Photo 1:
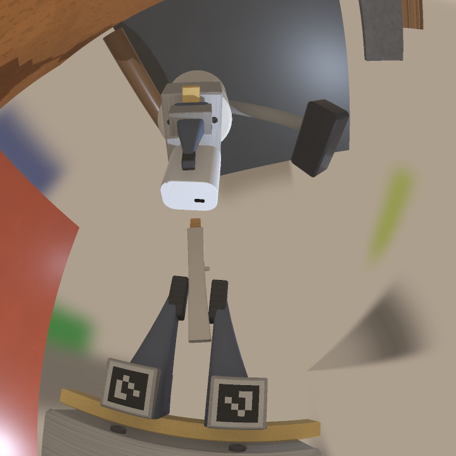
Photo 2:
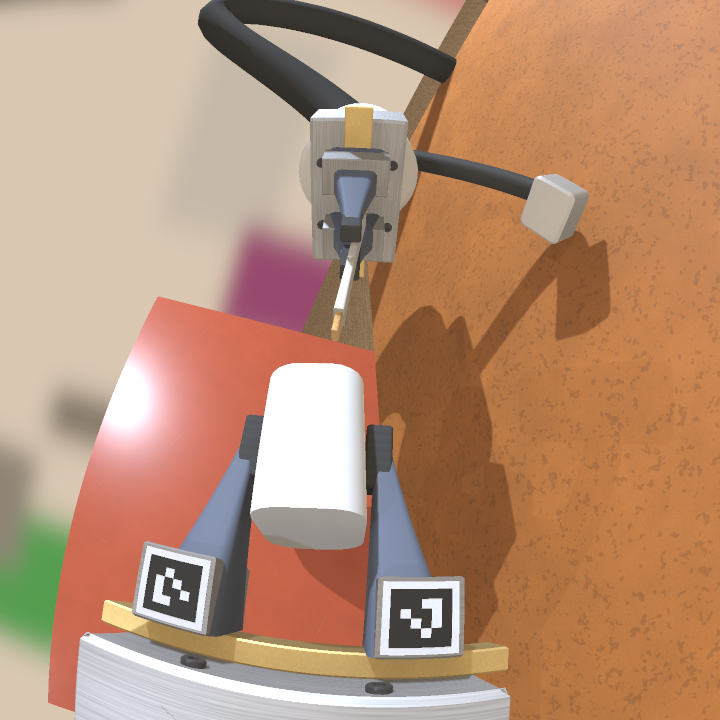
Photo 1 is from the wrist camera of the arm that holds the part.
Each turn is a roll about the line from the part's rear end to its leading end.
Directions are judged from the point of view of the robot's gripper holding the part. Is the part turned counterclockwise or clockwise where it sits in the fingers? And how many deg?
Counterclockwise, 1°
